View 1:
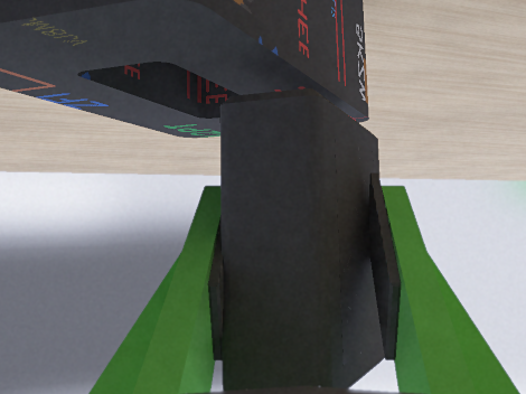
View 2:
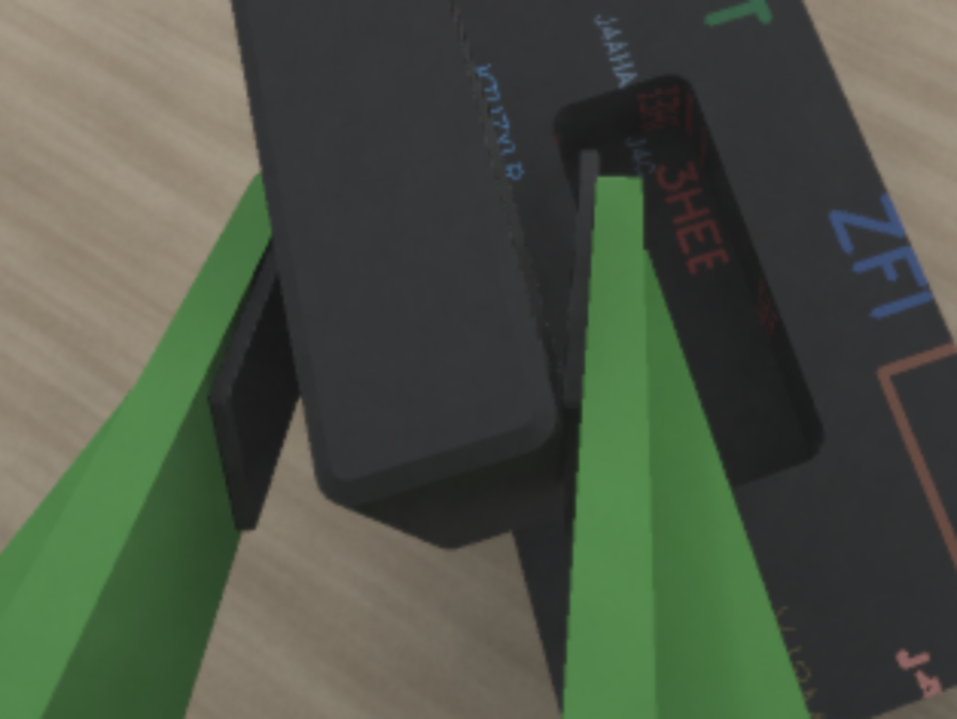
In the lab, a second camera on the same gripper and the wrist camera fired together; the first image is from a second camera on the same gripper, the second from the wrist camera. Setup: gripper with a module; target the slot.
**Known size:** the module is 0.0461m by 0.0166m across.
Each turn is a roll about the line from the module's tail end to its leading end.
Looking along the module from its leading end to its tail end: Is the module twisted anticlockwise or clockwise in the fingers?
clockwise
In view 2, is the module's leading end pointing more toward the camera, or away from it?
away
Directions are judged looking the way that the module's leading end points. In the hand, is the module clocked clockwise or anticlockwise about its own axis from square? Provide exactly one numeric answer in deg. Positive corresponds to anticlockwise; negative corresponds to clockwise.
+17
